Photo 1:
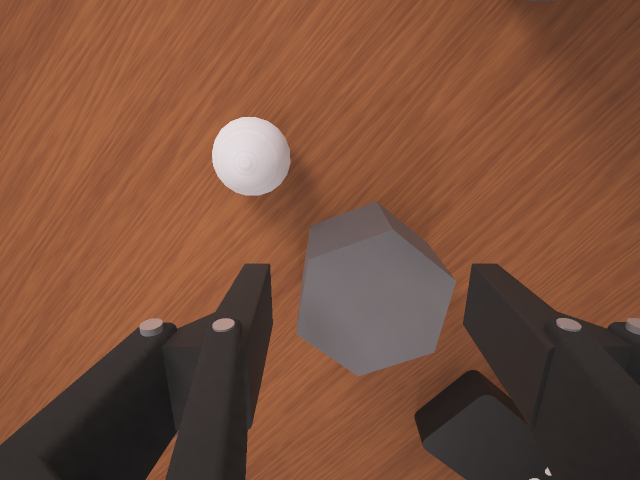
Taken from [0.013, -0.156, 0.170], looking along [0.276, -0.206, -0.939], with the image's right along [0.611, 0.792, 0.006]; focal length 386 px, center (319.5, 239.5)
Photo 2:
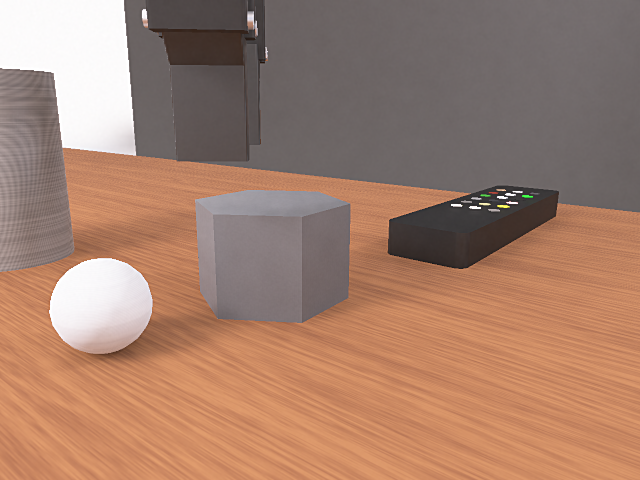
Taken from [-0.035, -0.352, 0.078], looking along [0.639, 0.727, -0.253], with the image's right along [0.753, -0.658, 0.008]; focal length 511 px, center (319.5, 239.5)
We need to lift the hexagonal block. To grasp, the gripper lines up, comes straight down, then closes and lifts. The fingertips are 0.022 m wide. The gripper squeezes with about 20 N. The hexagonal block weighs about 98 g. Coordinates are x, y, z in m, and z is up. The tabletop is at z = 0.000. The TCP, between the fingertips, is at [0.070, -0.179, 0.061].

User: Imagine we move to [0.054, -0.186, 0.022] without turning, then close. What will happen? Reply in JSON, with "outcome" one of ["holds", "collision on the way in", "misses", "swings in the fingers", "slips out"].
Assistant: {"outcome": "collision on the way in"}

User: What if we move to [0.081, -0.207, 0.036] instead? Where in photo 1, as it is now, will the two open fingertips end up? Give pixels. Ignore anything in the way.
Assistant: [242, 322] and [397, 322]

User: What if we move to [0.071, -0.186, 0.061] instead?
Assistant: [256, 311] and [448, 311]

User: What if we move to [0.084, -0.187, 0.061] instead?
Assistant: [280, 340] and [466, 339]

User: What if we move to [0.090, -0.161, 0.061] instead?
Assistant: [353, 310] and [545, 310]

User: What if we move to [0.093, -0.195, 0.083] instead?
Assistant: [269, 417] and [482, 417]

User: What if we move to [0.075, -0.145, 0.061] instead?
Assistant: [369, 245] and [573, 245]

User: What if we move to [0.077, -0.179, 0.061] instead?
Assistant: [285, 310] and [478, 310]

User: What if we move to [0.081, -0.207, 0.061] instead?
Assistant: [228, 365] and [410, 364]
